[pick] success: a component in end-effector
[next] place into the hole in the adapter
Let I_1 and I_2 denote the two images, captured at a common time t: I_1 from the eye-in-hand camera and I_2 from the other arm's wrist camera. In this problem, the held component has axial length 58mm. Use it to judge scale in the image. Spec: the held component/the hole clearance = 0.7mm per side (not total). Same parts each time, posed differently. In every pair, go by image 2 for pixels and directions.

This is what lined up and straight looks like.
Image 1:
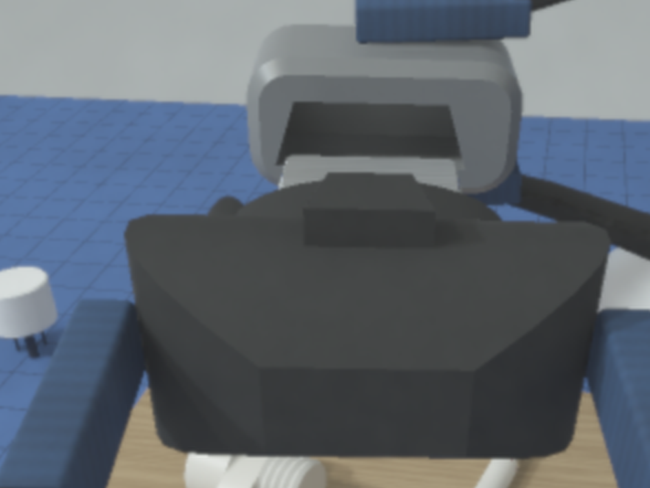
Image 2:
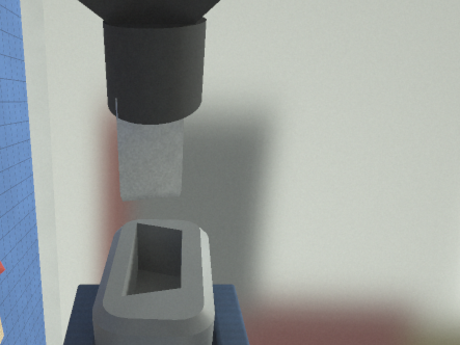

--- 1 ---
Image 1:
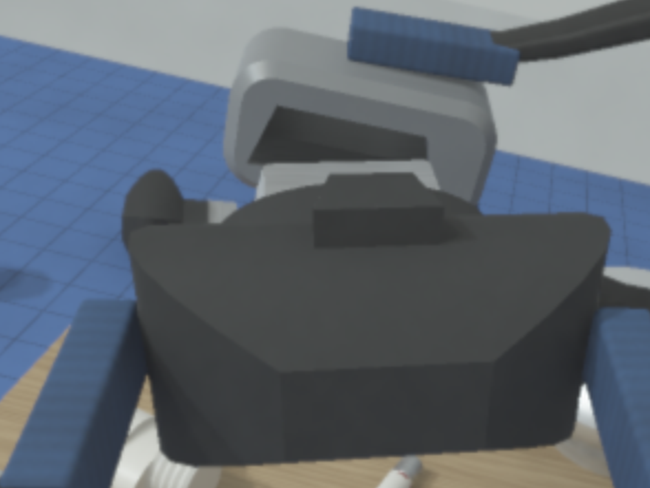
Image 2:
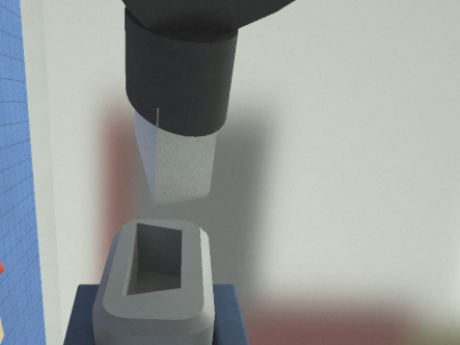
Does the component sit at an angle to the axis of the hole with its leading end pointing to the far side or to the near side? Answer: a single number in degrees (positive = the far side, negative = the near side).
5.9

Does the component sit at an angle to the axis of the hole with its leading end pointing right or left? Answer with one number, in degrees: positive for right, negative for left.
-2.0

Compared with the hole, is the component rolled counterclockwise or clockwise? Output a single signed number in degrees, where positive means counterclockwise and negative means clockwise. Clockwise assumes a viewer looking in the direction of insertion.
11.2

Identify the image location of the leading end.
(169, 168)

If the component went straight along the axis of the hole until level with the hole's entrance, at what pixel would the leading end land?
(167, 256)

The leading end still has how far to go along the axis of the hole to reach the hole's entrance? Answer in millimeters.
21.5 mm

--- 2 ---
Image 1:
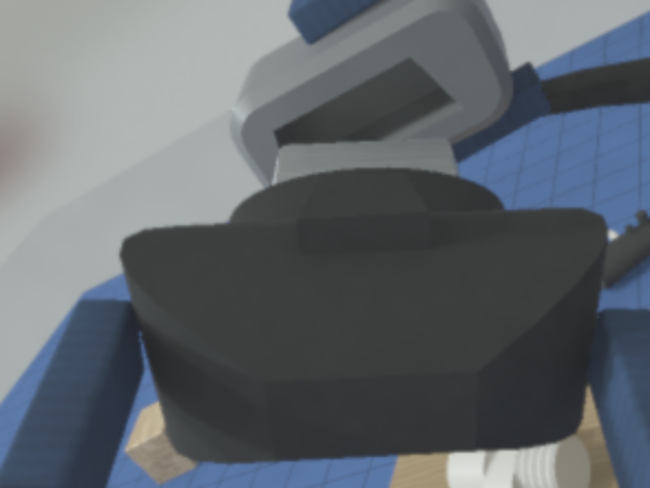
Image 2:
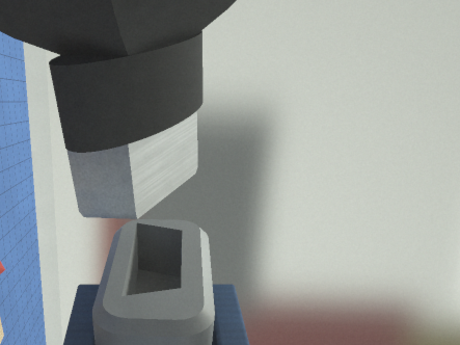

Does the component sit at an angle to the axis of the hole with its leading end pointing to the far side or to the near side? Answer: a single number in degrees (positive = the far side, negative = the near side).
0.7

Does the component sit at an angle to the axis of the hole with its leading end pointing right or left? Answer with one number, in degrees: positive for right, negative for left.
4.4

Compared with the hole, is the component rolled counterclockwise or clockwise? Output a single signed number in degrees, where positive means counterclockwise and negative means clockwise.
-27.2

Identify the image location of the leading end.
(148, 190)

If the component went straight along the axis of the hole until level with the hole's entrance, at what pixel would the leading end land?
(148, 258)

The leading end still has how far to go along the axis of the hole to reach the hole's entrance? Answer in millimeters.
16.9 mm

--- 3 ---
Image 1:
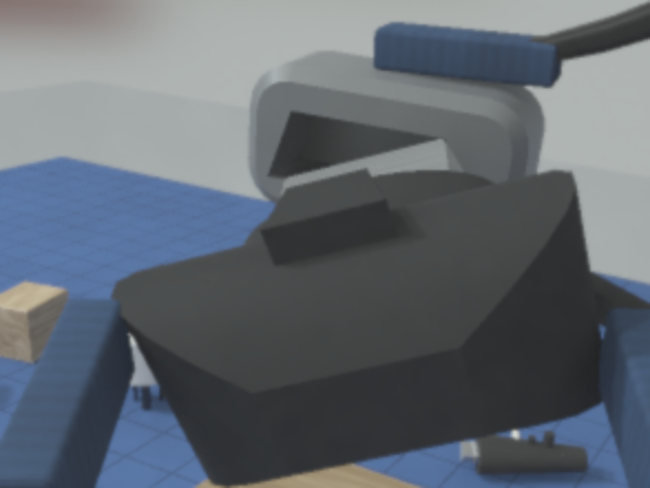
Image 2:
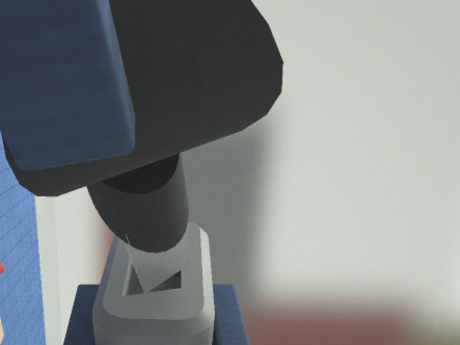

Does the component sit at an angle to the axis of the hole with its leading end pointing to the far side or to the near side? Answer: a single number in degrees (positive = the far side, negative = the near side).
17.8

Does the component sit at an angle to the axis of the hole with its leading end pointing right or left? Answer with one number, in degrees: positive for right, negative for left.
10.2

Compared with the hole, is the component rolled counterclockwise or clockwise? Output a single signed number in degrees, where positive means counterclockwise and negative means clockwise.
19.8

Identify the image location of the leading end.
(146, 234)

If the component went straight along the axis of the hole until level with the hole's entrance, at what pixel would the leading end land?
(147, 264)

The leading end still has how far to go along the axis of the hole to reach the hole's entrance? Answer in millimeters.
7.9 mm

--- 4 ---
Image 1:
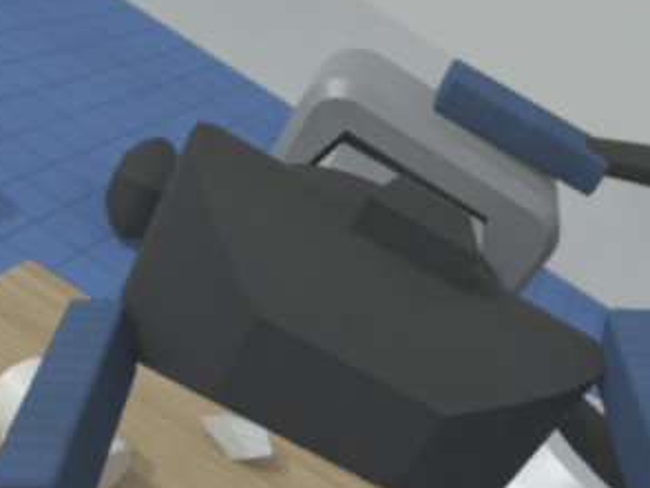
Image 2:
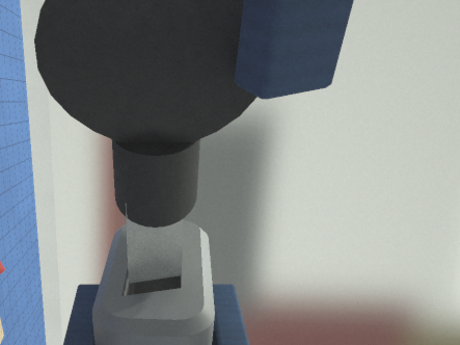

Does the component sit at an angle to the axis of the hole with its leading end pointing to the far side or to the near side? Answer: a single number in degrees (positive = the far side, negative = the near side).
-1.9

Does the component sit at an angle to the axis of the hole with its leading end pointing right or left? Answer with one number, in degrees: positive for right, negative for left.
-0.1

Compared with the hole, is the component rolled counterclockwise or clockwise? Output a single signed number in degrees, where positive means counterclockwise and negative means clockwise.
2.7

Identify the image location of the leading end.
(156, 248)

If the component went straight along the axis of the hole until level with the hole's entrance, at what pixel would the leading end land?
(156, 255)

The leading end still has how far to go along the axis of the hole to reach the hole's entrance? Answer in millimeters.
1.9 mm
